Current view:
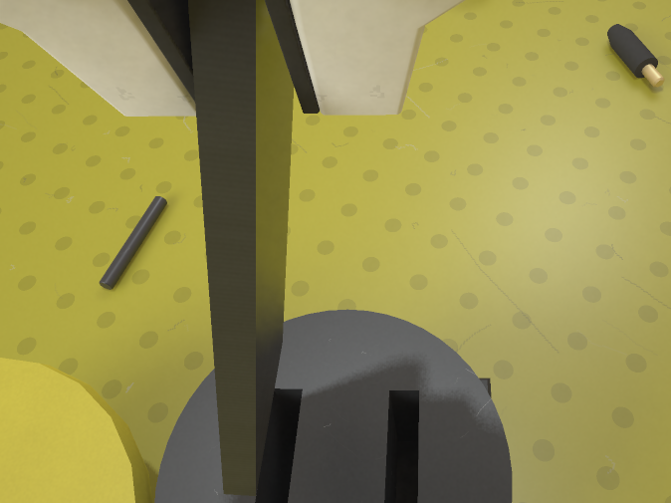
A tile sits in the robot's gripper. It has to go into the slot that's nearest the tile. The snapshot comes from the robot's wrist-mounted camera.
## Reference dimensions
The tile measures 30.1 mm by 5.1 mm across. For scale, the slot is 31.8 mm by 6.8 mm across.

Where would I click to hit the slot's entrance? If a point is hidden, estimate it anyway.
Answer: [277, 461]

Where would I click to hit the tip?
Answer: [256, 410]

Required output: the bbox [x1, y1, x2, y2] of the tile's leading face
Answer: [223, 340, 282, 496]

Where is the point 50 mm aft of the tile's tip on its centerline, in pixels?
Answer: [256, 194]

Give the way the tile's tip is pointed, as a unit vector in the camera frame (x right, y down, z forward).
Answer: [-0.15, 0.76, 0.64]

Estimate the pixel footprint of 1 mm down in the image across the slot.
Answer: 5.0

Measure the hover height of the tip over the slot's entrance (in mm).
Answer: 28 mm

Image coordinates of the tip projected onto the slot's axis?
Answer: [244, 417]

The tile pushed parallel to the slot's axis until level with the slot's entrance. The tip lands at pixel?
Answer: [286, 456]

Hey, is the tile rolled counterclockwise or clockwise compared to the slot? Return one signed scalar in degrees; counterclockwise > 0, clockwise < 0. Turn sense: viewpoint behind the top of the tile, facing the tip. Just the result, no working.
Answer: 1.5

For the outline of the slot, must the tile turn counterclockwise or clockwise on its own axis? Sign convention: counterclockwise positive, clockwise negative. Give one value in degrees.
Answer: -1.5

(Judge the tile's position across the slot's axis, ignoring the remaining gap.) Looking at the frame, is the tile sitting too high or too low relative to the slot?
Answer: Too high

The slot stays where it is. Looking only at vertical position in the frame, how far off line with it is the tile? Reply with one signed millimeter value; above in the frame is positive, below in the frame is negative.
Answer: +1 mm

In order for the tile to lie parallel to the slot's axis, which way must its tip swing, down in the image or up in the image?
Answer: Up

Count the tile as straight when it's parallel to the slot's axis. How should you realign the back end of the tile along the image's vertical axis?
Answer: Tilt it down

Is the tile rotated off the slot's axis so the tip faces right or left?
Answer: Left

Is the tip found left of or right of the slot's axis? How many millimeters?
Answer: Right, 2 mm

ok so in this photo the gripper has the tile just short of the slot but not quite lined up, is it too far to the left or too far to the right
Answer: too far to the right
